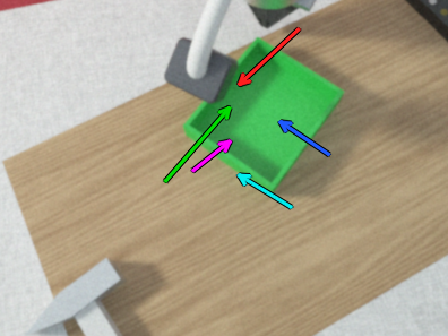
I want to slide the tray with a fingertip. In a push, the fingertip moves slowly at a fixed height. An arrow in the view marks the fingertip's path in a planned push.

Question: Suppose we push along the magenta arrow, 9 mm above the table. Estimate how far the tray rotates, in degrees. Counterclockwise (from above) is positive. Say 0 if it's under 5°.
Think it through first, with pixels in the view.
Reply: The push goes from (193, 170) to (229, 141).
In the view, it goes mostly right.
The center of mass is at (263, 115).
The push's line passes through the center of mass.
Pushing right, through the center of mass, slides it with almost no turn.
Answer: 0
